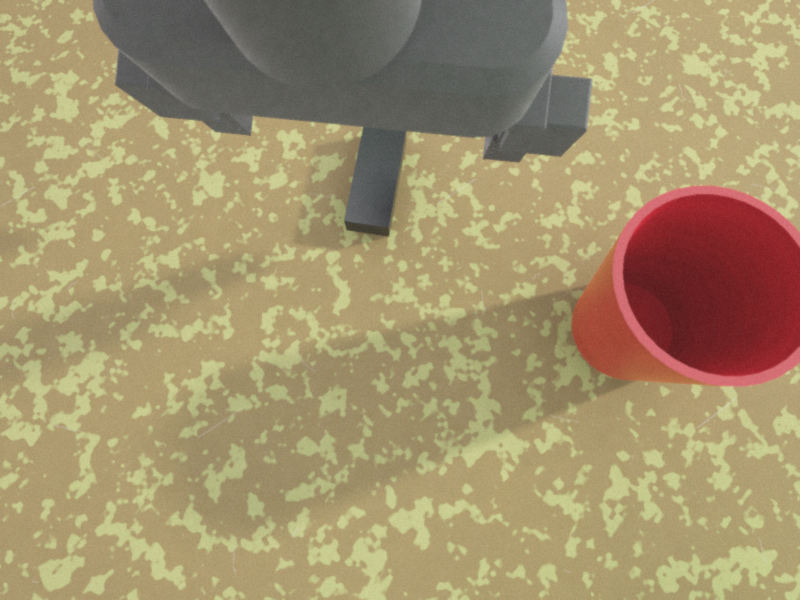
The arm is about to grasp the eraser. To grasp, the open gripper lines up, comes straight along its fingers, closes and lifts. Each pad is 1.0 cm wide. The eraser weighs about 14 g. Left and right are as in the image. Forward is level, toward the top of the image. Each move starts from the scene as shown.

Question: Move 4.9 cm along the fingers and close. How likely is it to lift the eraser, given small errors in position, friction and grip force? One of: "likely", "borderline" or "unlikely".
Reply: likely

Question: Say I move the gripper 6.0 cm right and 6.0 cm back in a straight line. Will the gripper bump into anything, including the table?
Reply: Yes

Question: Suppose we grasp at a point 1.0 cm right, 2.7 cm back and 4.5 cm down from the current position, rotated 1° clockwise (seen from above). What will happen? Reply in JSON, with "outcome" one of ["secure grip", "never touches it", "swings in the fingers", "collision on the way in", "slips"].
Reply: {"outcome": "slips"}

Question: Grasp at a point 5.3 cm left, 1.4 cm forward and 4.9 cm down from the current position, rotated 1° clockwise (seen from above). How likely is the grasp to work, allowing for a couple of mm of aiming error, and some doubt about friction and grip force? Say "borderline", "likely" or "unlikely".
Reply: unlikely

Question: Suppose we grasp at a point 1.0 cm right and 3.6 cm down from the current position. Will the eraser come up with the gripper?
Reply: No.

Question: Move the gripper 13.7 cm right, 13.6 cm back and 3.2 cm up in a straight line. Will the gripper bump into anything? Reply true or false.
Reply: true

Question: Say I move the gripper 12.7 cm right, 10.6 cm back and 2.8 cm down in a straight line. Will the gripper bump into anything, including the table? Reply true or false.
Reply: true

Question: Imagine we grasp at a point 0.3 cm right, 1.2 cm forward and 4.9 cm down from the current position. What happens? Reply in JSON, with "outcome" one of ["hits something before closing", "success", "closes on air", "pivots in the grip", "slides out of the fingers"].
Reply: {"outcome": "success"}

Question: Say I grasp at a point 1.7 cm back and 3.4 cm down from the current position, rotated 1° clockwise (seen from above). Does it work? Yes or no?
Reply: No

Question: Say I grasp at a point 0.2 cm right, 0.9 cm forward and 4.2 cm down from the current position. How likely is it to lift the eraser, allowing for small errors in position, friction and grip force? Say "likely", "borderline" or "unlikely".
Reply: borderline

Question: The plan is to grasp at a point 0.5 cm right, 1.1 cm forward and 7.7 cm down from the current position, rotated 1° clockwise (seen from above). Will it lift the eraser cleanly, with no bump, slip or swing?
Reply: No
